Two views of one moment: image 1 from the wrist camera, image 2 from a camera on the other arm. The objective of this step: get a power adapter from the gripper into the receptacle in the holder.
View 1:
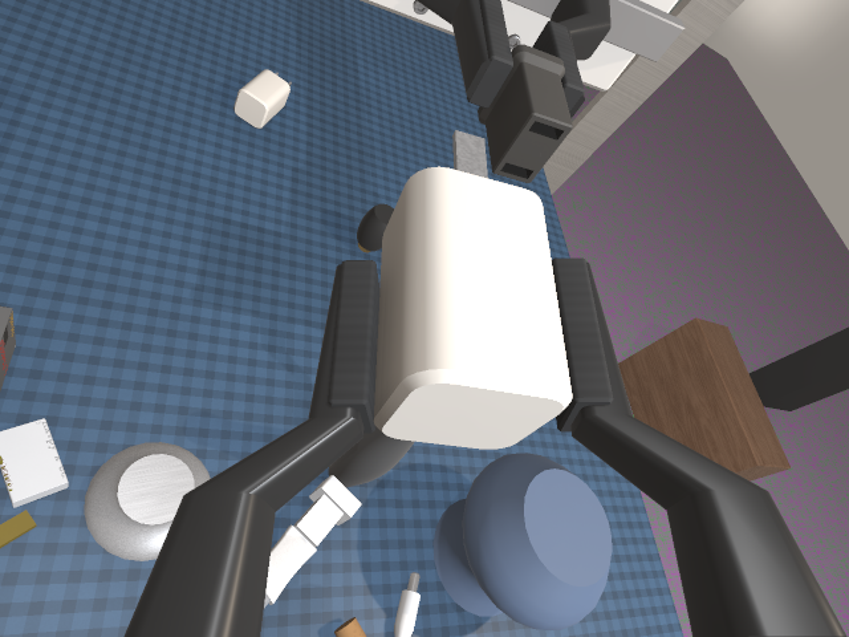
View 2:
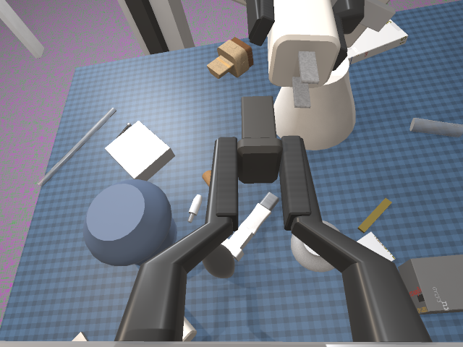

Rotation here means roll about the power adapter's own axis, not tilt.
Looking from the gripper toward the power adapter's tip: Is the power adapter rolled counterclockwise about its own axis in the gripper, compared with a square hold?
no
